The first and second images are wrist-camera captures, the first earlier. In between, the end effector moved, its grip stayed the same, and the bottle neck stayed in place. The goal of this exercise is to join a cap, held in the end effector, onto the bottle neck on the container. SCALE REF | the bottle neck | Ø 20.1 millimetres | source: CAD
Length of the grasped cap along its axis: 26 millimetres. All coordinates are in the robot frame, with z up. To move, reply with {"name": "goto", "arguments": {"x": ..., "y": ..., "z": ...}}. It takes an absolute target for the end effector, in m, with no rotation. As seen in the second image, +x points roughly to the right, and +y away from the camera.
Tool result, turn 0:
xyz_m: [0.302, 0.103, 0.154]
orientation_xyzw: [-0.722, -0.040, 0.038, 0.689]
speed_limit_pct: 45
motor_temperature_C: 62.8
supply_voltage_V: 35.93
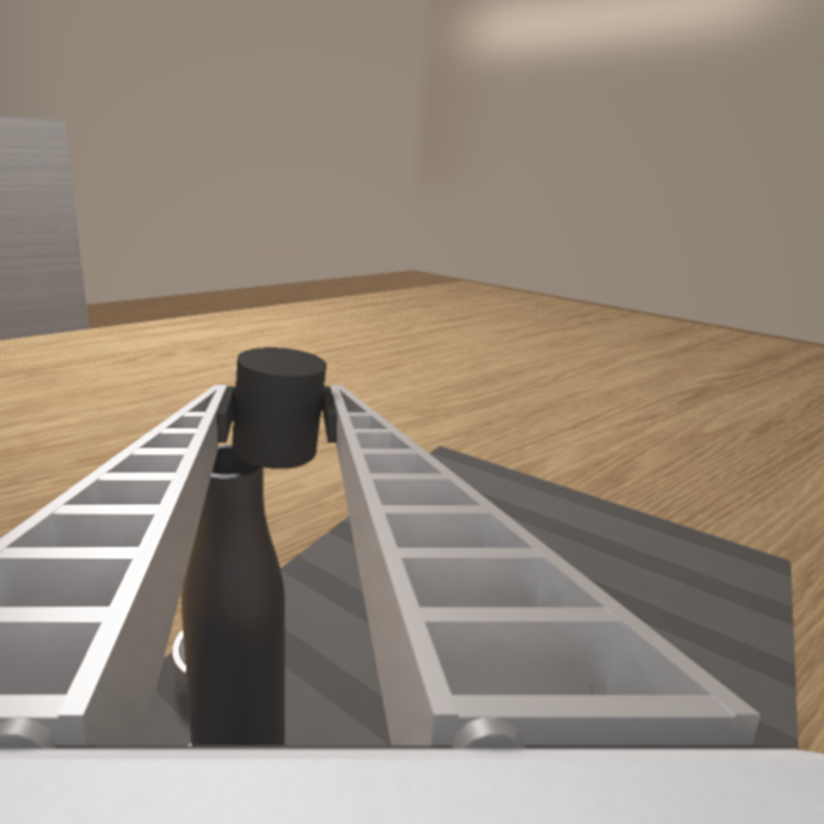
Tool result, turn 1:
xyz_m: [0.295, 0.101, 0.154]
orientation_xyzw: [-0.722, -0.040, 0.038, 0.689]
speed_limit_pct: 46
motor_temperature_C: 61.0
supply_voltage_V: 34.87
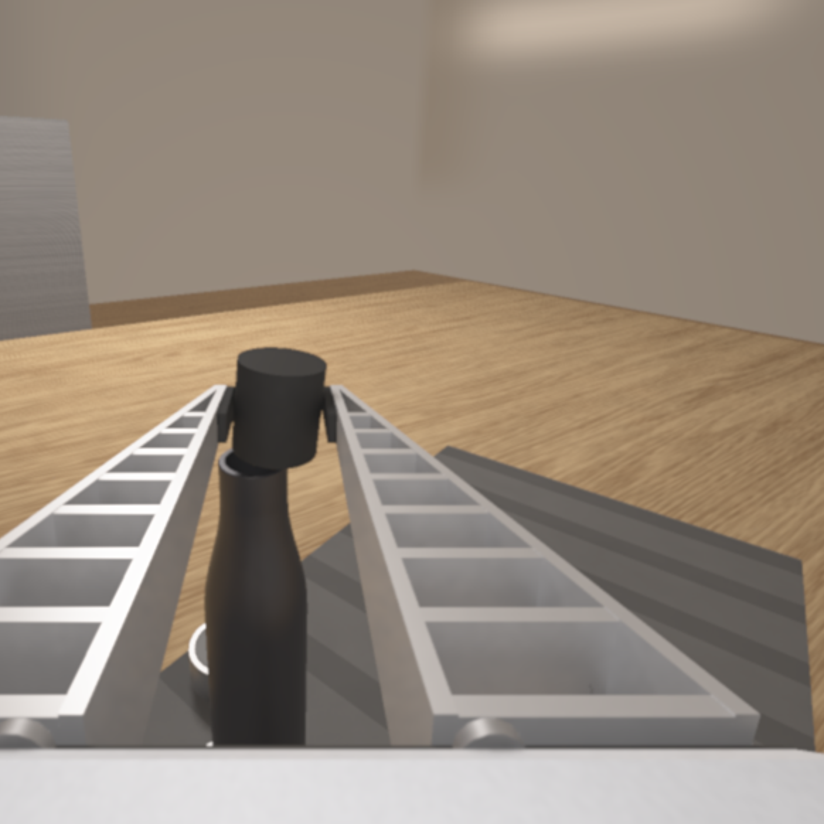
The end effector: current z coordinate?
0.154 m
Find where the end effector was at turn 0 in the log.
[0.302, 0.103, 0.154]
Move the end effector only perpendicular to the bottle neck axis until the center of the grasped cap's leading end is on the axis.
{"name": "goto", "arguments": {"x": 0.289, "y": 0.100, "z": 0.154}}
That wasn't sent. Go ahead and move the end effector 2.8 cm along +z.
{"name": "goto", "arguments": {"x": 0.295, "y": 0.101, "z": 0.182}}
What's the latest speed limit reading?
46%
